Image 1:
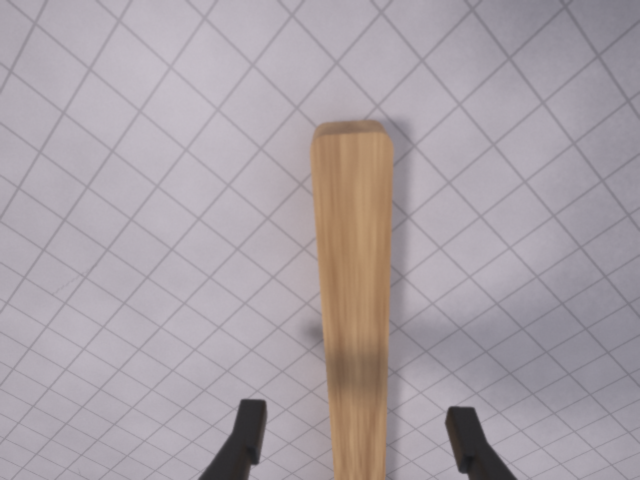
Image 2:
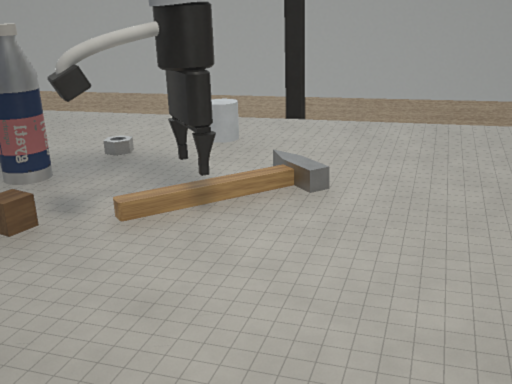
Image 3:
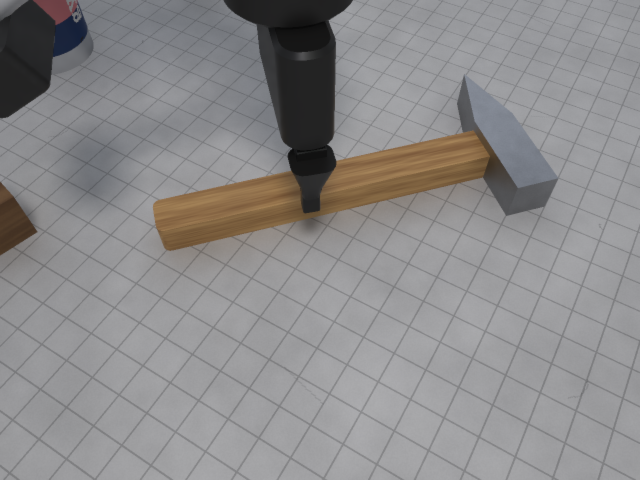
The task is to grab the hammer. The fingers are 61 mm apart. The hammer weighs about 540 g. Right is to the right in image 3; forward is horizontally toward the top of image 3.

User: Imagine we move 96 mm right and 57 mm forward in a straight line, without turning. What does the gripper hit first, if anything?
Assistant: Nothing
